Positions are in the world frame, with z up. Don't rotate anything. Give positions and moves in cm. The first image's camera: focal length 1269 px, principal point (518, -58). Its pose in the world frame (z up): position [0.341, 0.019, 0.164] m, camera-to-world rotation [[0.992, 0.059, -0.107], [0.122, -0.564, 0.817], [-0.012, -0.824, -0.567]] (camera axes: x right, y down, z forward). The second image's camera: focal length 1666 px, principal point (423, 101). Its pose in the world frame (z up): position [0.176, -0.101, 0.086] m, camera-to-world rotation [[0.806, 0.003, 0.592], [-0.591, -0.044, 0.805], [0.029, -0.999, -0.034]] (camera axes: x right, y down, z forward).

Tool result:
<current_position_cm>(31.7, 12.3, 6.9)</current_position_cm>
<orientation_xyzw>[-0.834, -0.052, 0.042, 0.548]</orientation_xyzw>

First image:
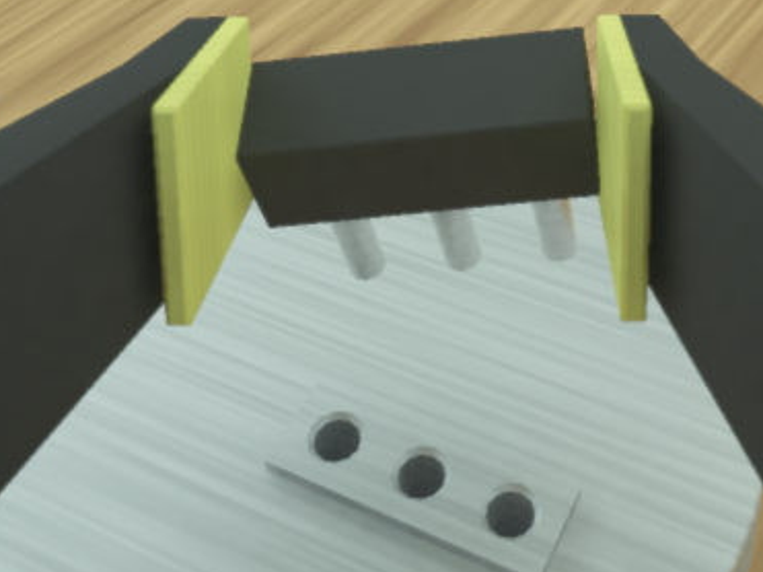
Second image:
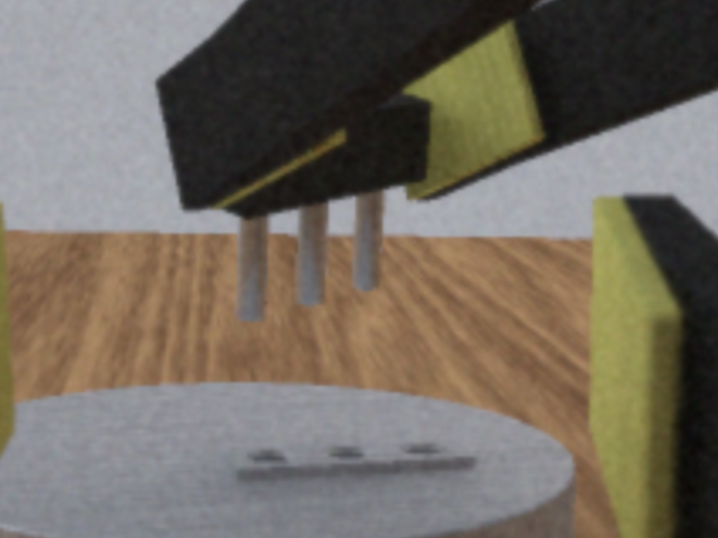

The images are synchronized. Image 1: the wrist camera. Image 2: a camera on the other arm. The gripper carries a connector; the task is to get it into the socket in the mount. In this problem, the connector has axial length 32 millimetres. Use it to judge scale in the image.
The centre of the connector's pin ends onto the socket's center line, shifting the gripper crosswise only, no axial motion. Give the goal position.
(31.4, 10.6, 6.9)
